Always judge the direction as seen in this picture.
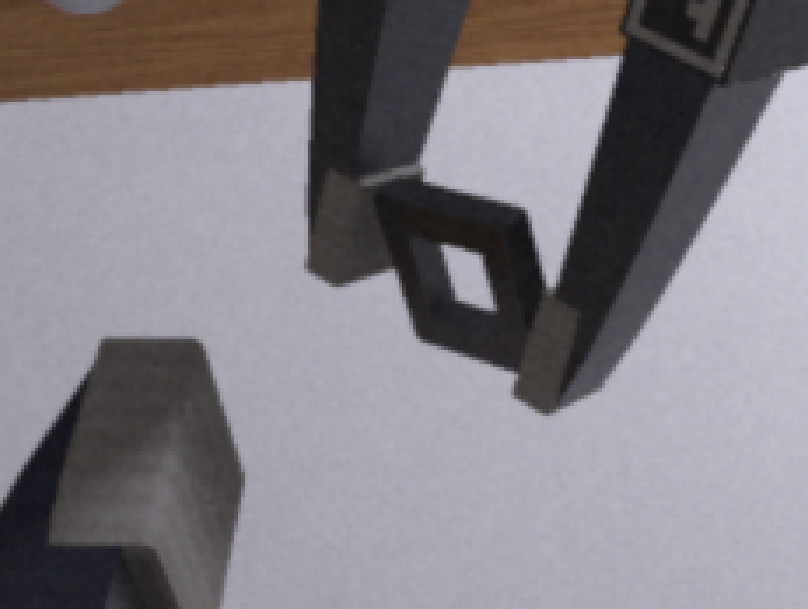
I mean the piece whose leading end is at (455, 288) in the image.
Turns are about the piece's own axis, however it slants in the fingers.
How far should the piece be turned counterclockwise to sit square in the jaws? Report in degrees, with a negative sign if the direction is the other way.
-19
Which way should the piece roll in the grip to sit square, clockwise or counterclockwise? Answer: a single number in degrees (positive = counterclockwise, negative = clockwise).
-19
